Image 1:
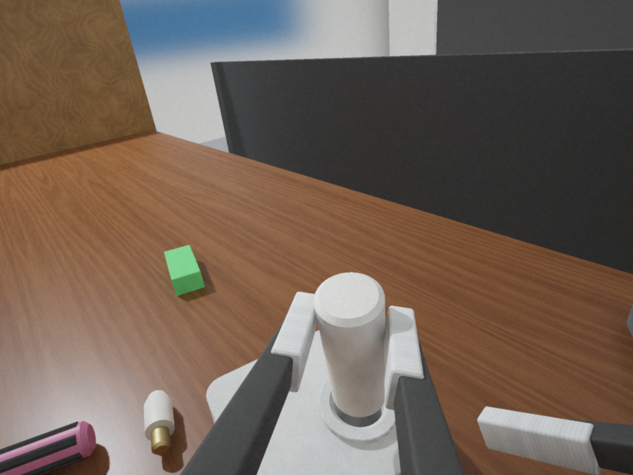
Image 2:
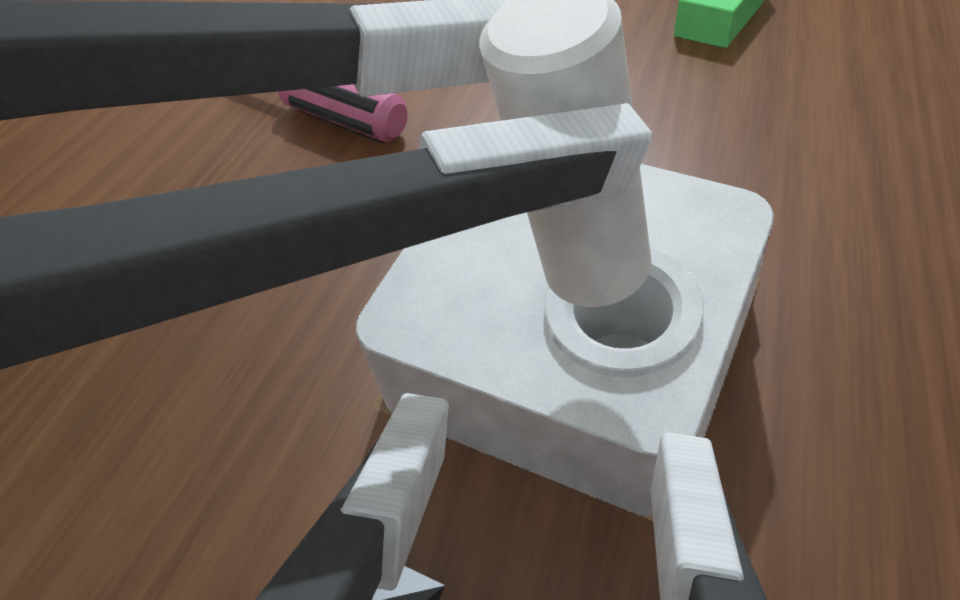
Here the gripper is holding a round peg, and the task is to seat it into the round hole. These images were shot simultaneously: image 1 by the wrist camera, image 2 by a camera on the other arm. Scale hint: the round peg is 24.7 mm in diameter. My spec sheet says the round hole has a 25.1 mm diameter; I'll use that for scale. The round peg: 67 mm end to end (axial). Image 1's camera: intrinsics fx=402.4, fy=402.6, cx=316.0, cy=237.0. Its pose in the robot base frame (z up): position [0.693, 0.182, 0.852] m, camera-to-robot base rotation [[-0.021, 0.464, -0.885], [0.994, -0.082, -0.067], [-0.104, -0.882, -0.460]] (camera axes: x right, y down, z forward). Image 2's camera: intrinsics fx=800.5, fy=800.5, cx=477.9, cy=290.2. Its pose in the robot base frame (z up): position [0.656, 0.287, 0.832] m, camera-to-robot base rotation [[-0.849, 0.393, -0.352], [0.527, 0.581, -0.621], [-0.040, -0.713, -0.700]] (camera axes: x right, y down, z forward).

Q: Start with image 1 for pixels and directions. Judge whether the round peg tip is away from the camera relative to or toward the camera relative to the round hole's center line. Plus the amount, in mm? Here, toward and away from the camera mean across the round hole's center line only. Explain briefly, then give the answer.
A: Image 1: tip at [359, 392], round hole at [358, 400]
Image 2: tip at [598, 269], round hole at [623, 302]
Let g be the gap along the axis, d the offset away from image 1's camera, and s the offset to the right in image 1
s ≈ 0.0 mm
In image 1 it looks 3.5 mm out along the axis: 0.54 g + 0.84 d = 3.5
In image 2 it looks -6.1 mm across the axis (right is positive): 0.84 d + 0.55 s = -6.1
Solving: g = 17.8 mm, d = -7.3 mm
Final answer: toward, 7.3 mm

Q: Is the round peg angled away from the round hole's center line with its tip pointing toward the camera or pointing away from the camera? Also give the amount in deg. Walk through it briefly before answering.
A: Tip at [359, 392]
50 mm back along its center line: [351, 325]
If it were straight, that would be at [364, 315]
The difference has a component of 10.1 px toward the camera
At about 1.99 px/mm, that's 10.1 / 1.99 = 5.1 mm
Its tail end leans asin(5.1 / 50) = 6° that way, so its tip points away from the camera
Final answer: away, 6 degrees

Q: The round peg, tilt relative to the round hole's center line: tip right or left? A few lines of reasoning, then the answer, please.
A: Tip at [359, 392]
50 mm back along its center line: [351, 325]
If it were straight, that would be at [364, 315]
The difference has a component of 12.1 px left
At about 2.67 px/mm, that's 12.1 / 2.67 = 4.5 mm
Its tail end leans asin(4.5 / 50) = 5° that way, so its tip points right
Final answer: right

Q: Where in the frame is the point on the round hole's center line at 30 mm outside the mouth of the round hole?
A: [361, 362]

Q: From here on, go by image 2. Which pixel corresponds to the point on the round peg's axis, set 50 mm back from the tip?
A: [563, 99]

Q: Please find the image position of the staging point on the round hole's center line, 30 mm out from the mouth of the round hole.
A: [627, 223]

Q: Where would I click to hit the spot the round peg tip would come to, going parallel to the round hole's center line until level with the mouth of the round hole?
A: [597, 314]

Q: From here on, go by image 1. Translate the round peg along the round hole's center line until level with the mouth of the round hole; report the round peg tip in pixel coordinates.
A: [357, 414]
